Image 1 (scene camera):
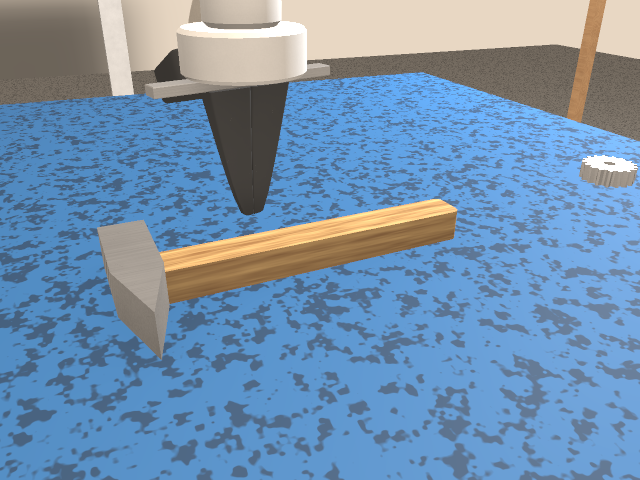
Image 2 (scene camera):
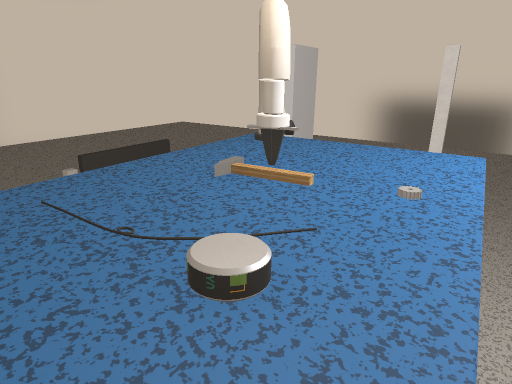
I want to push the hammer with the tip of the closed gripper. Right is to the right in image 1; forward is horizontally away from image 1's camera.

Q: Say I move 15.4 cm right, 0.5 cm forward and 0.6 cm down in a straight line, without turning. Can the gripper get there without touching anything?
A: No
